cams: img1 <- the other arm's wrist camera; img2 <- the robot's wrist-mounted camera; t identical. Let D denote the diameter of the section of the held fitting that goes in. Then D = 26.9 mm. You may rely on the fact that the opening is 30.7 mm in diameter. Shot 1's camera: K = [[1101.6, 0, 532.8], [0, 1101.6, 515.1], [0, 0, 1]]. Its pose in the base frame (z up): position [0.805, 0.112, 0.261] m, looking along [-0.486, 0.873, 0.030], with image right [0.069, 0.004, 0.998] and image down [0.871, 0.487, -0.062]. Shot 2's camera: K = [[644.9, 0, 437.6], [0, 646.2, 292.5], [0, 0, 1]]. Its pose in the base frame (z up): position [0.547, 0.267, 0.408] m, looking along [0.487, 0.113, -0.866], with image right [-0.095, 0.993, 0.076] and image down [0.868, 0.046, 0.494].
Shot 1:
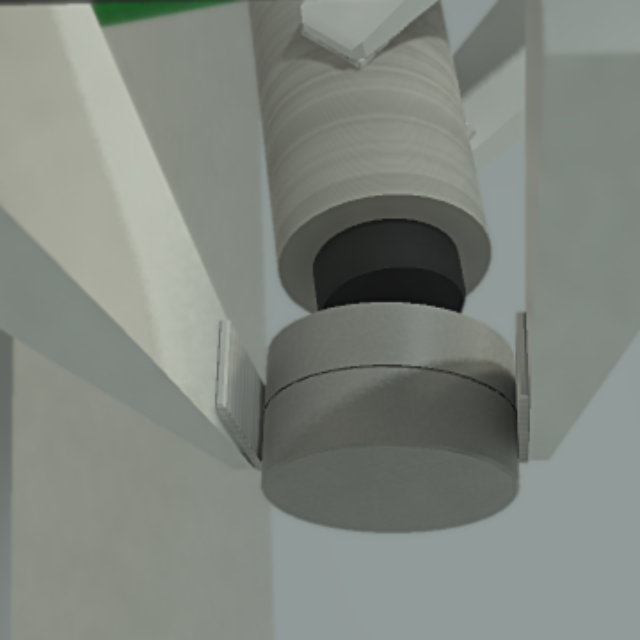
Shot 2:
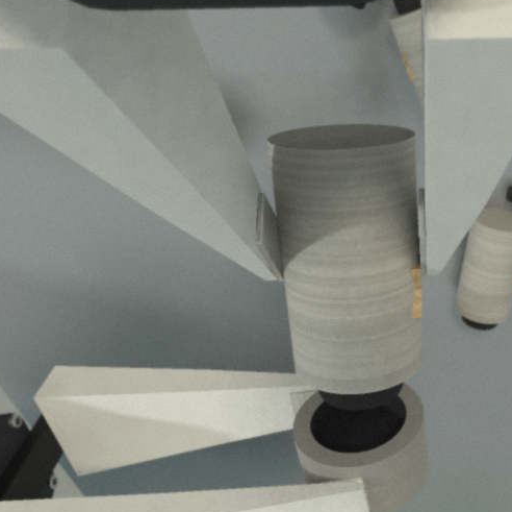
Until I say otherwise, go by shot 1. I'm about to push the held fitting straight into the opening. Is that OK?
No. Swing the held fitting's rear end 8 degrees right and 5 degrees to the near side, pivoting on its tip. Move the held fitting 2.6 mm to the near side. Then push it straight in.
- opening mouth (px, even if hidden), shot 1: [392, 364]
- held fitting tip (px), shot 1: [393, 310]
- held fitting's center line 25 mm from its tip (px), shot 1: [376, 200]
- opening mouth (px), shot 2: [358, 417]
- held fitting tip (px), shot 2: [361, 387]
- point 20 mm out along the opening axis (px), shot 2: [349, 369]
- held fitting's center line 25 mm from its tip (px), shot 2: [355, 315]
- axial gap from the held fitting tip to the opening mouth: 12.1 mm
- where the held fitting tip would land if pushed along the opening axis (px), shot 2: [366, 416]
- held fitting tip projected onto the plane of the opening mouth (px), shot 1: [393, 371]
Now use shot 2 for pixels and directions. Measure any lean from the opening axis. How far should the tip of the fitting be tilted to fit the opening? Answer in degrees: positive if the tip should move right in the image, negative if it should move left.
+5°
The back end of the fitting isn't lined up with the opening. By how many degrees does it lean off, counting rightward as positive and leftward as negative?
+5°
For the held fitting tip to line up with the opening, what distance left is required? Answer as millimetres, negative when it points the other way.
2.6
